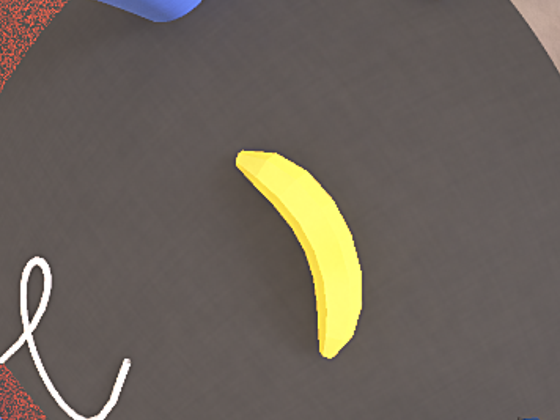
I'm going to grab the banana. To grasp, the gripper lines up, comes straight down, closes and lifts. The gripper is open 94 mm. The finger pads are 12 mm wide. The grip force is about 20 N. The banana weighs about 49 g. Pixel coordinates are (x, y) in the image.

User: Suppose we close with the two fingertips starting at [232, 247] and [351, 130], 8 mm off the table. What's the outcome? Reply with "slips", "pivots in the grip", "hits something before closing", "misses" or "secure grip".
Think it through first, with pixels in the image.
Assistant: Way in: clear.
The fingers overlap it by 15 mm from their tips.
Width at the pads: 25 mm
Once gripped, the pads press on it head-on.
Weight: about 49 g
Center of mass: [316, 247], 37 mm horizontally from the middle of where it's gripped
The pads can hold that.
Answer: secure grip
